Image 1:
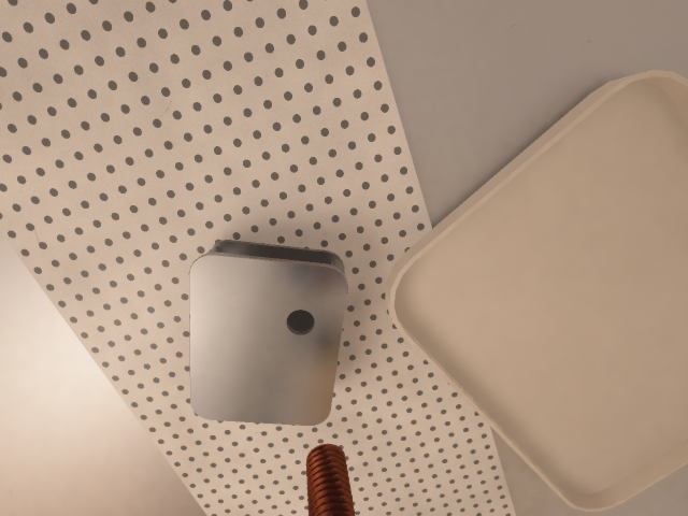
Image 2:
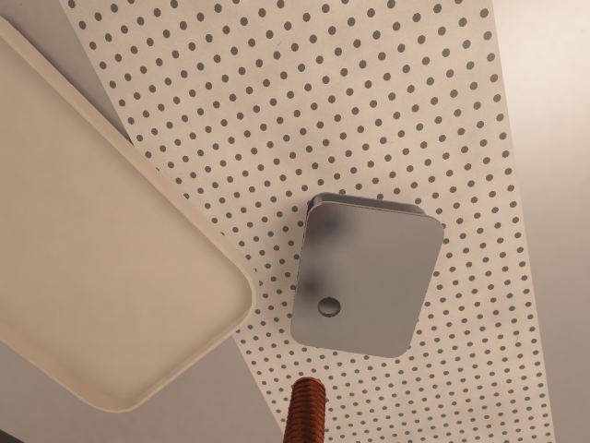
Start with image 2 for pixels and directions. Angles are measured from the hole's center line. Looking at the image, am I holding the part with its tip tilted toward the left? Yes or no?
No

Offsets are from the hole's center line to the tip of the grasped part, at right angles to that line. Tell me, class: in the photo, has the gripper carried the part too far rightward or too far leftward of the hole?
It has carried it too far leftward.

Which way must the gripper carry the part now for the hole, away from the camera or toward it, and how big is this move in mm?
Away from the camera, 11.6 mm.

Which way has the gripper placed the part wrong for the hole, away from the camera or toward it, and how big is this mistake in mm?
Toward the camera, 11.6 mm.

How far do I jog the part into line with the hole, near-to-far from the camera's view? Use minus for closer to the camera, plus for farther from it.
+11.6 mm
